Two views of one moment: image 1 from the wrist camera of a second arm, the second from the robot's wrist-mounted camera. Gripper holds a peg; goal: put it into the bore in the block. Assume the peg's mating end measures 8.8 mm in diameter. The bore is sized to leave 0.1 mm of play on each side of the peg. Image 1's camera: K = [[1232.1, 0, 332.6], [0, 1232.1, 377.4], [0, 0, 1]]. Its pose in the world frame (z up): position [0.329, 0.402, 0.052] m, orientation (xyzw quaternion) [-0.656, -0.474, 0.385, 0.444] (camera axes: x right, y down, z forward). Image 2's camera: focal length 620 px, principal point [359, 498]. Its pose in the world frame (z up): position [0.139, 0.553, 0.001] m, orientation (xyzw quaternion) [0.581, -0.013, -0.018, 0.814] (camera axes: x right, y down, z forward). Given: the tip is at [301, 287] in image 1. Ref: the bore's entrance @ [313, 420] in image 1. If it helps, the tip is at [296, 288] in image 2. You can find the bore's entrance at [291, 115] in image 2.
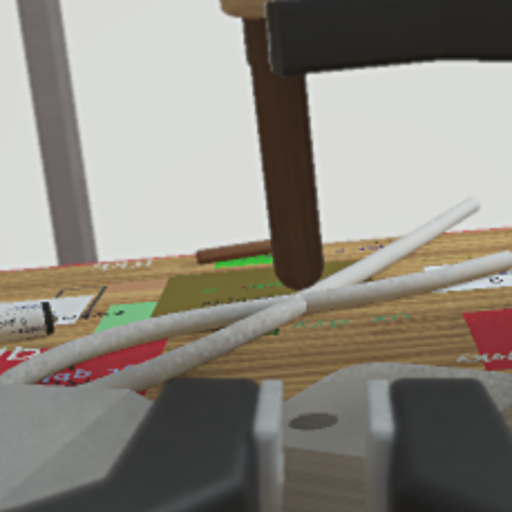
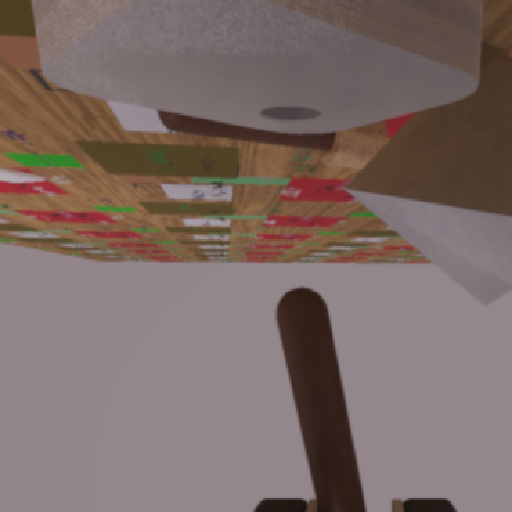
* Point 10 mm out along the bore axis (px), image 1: [308, 367]
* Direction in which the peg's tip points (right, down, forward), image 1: [0.08, 0.87, 0.48]
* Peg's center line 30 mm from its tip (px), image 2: [332, 460]
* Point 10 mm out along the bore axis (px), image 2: [293, 188]
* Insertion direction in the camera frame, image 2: [0.00, -0.95, -0.32]
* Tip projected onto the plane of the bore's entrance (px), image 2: [291, 114]
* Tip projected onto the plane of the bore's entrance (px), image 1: [314, 420]

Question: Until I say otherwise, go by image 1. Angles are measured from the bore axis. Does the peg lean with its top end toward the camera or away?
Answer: toward

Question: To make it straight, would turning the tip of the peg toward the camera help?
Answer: Yes

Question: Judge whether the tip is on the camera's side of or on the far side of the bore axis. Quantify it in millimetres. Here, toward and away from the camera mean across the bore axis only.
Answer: 0 mm

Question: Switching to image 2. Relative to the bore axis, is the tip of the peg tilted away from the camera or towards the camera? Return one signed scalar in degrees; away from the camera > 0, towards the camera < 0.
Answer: -1.3
